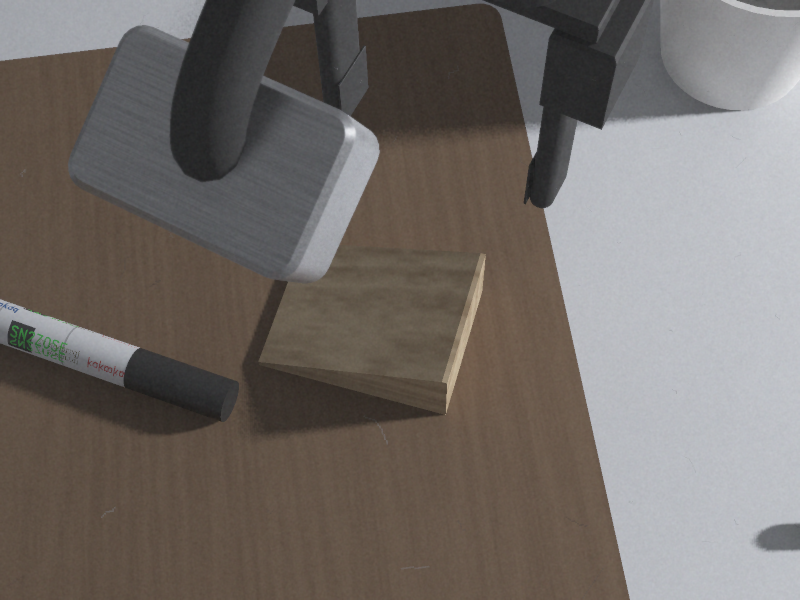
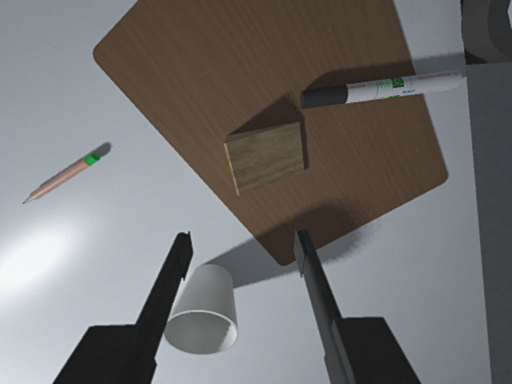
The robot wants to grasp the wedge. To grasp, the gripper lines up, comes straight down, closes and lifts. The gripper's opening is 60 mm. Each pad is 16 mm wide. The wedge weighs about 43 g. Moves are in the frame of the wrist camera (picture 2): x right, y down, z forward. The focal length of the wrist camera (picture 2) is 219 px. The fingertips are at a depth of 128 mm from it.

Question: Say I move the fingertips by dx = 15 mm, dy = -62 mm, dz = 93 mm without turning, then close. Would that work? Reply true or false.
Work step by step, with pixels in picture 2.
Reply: Open fingertips: (234, 159) and (293, 158)
Their height above the table: 17 mm
Way in: a finger hits the wedge at (233, 171).
Answer: false

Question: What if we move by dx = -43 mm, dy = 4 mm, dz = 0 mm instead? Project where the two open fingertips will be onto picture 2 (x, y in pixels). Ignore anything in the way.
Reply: (117, 248) and (220, 246)

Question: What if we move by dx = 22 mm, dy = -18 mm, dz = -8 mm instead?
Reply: (228, 212) and (337, 210)
